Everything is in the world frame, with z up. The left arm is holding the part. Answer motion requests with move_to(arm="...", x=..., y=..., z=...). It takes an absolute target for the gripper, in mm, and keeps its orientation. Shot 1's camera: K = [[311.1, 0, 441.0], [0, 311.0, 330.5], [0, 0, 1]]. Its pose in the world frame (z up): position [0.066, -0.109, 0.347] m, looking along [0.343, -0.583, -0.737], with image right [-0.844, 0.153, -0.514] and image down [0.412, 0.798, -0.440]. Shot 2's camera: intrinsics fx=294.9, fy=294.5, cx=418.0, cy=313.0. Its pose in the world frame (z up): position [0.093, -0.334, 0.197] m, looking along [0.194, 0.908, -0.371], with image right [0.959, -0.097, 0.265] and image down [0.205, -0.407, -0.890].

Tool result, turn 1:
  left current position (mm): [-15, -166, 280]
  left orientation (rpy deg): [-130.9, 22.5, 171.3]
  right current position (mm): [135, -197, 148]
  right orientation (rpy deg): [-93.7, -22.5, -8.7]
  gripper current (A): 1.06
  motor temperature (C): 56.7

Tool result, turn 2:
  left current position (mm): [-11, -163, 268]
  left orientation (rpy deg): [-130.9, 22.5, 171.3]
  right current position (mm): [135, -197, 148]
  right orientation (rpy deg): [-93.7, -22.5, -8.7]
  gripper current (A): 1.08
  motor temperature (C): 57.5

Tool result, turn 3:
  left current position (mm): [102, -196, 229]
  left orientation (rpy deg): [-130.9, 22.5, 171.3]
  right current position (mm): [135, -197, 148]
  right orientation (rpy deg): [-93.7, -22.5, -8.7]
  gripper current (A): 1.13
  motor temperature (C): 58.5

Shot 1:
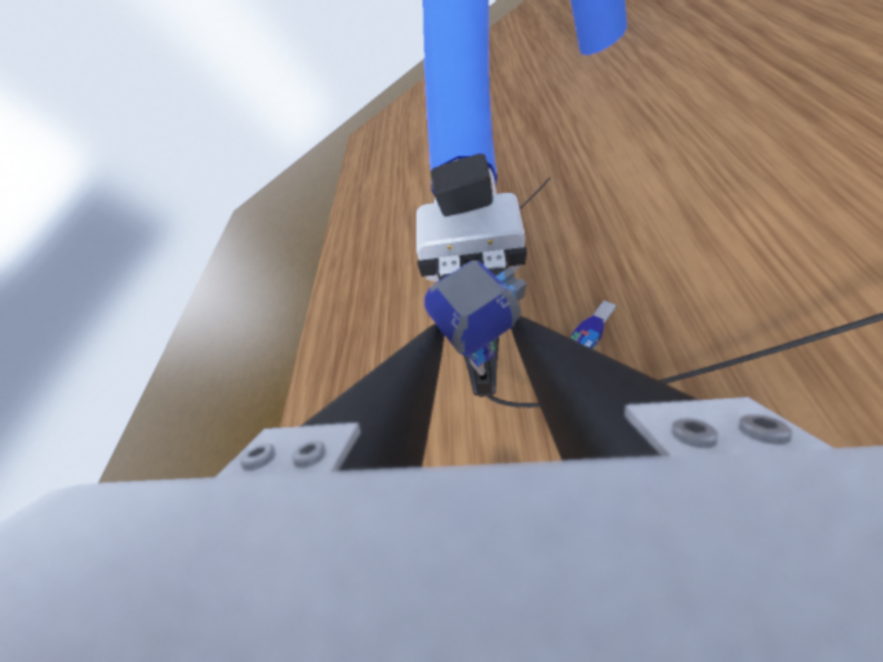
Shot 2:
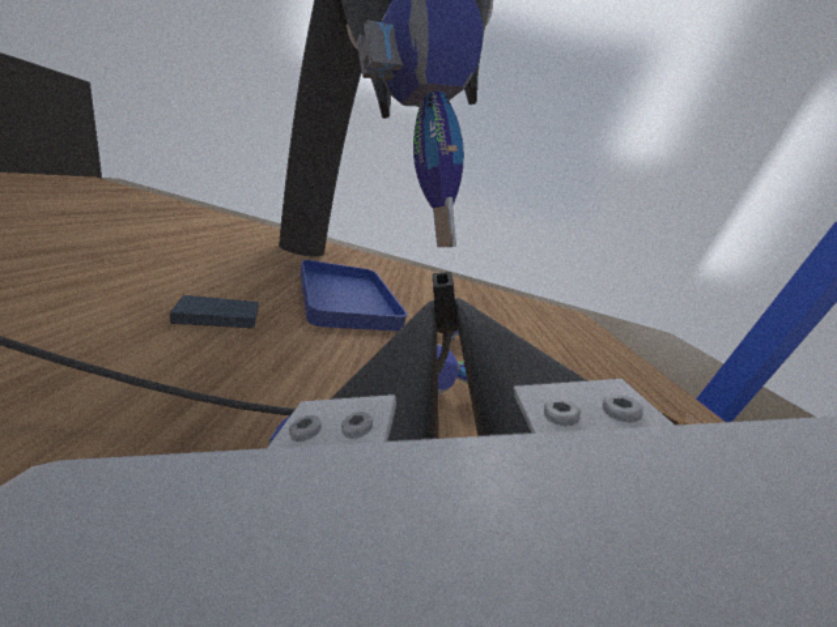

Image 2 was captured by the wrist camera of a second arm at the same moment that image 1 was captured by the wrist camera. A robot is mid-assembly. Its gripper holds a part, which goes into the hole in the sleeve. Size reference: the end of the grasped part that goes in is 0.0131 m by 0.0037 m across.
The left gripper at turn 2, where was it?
[-11, -163, 268]
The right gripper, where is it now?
[135, -197, 148]
